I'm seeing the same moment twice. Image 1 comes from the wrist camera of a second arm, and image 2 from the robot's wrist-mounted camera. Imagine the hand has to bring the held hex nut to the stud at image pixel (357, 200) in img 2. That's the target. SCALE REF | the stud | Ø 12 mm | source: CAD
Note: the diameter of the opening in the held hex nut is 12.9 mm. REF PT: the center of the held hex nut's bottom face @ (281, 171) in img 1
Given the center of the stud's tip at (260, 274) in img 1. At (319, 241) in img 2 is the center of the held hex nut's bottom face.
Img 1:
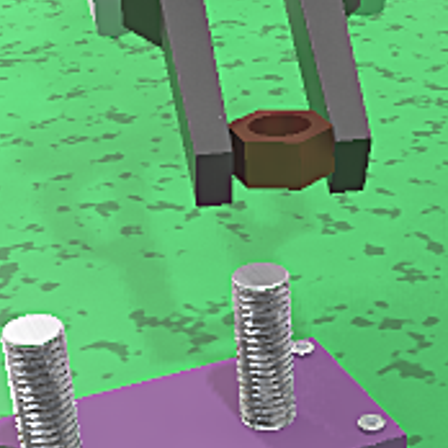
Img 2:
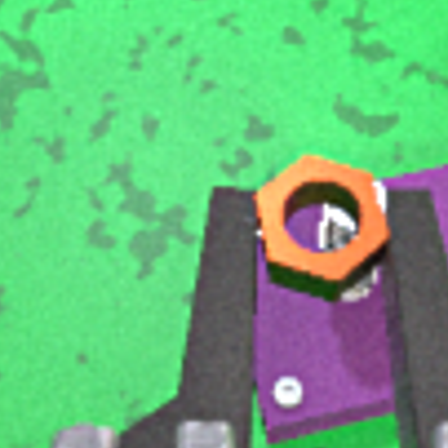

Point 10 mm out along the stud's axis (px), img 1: (257, 229)
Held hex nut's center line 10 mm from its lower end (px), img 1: (279, 126)
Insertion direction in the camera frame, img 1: [0.04, 0.88, 0.48]
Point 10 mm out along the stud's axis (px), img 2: (360, 176)
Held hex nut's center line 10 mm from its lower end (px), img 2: (321, 216)
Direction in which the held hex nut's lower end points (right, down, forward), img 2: [-0.01, 0.56, 0.83]
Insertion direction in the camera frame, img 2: [-0.01, 0.56, 0.83]
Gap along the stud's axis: 15.5 mm
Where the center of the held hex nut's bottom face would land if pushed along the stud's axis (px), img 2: (316, 277)
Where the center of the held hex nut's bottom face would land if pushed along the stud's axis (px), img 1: (284, 239)
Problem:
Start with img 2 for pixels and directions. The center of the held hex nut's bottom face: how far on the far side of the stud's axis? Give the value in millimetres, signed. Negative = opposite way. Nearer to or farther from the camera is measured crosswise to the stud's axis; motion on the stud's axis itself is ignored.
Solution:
-15.7
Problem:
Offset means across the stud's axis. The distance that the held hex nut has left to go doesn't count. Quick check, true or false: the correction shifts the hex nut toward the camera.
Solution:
False
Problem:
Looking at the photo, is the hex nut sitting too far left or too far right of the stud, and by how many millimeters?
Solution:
Too far left, 5.7 mm
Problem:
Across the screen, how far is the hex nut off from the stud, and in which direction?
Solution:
5.7 mm to the left
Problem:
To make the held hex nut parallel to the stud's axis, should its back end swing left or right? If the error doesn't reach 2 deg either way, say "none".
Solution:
none
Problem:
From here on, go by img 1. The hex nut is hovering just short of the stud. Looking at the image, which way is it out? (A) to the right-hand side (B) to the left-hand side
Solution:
A
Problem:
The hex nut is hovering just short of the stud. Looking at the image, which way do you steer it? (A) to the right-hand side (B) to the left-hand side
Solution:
B
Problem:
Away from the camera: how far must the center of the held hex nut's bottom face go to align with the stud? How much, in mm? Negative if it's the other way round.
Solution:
-15.8
